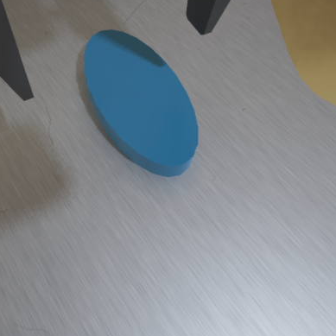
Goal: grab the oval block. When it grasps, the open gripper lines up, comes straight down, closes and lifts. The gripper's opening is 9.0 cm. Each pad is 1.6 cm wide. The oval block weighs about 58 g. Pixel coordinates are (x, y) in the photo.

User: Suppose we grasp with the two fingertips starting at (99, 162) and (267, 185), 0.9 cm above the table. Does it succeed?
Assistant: No.
